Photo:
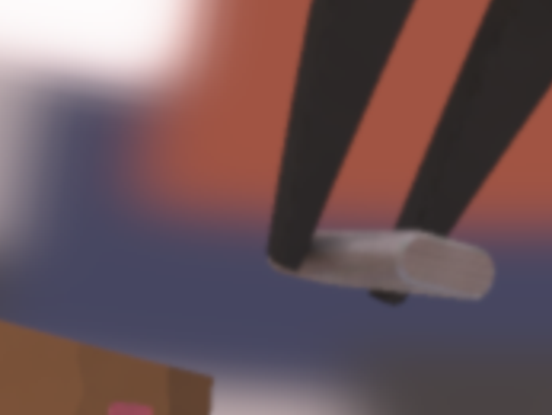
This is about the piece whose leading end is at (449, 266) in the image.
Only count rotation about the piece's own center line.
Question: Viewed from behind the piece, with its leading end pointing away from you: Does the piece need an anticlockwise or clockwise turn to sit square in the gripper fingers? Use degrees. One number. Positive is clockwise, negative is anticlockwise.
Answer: -5

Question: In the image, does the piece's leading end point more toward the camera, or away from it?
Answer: toward

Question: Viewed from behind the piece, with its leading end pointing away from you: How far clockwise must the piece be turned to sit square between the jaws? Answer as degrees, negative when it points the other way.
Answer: -5
